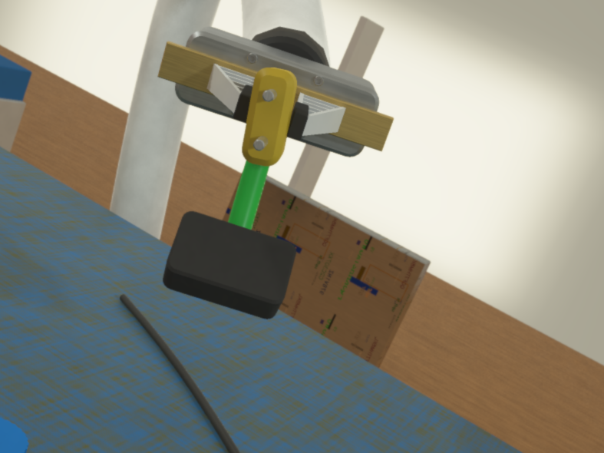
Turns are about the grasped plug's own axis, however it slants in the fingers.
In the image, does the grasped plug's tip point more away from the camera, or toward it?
toward
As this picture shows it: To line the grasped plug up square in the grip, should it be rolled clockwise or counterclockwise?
clockwise
